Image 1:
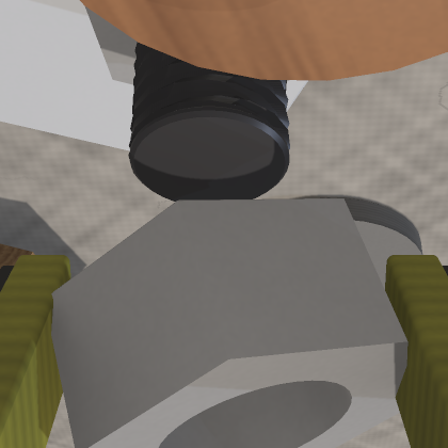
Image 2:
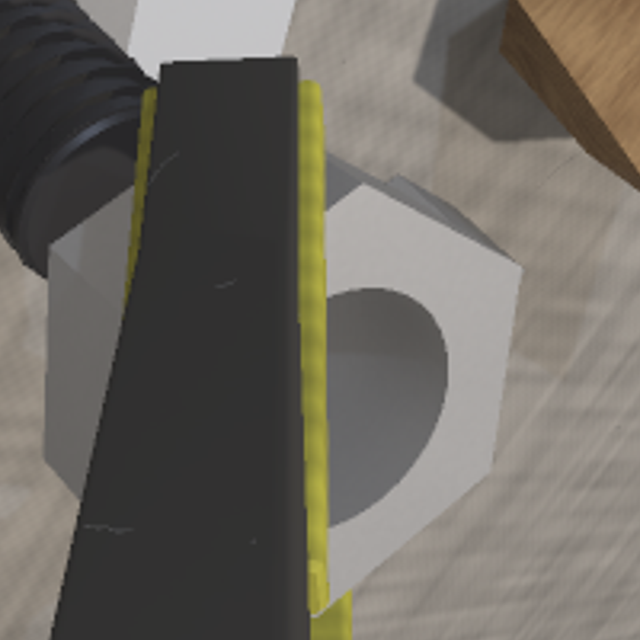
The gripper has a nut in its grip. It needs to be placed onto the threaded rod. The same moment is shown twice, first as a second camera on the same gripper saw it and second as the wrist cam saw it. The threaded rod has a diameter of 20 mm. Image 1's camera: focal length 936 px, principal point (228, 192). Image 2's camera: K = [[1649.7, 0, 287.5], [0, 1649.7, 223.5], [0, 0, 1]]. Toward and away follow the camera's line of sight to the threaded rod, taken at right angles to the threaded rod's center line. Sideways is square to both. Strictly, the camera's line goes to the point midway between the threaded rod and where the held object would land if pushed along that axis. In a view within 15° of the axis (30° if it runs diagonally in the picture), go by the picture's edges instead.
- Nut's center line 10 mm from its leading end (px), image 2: (288, 371)
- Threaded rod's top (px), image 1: (209, 165)
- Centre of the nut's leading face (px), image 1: (208, 287)
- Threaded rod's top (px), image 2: (118, 202)
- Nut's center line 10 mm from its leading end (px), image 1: (235, 368)
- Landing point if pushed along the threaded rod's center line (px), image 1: (210, 165)
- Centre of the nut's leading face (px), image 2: (224, 317)
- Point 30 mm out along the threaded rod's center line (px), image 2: (319, 425)

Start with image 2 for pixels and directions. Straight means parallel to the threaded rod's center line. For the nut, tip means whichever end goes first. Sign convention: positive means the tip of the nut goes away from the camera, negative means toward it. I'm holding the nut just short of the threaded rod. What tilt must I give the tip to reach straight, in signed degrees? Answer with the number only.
-16

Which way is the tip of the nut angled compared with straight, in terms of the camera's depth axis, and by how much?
Away from the camera, 16°
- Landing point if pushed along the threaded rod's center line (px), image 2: (119, 201)
